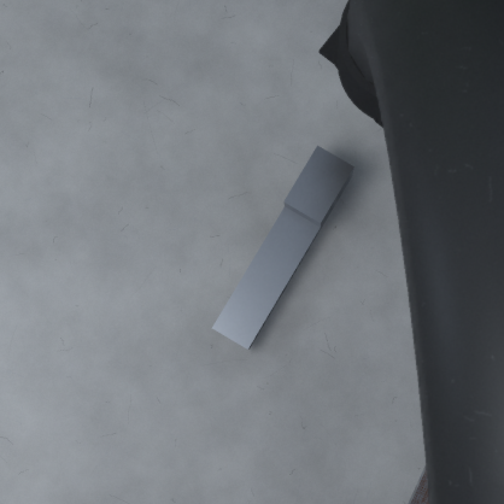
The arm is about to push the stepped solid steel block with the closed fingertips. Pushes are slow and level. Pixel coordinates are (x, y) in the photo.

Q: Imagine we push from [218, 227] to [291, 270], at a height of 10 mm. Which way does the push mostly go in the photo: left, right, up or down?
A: right

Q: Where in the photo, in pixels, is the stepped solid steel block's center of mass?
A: [293, 232]

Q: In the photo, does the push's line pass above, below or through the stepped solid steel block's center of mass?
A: Below it

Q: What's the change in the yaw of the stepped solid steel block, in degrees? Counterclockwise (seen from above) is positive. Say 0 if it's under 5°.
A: 27
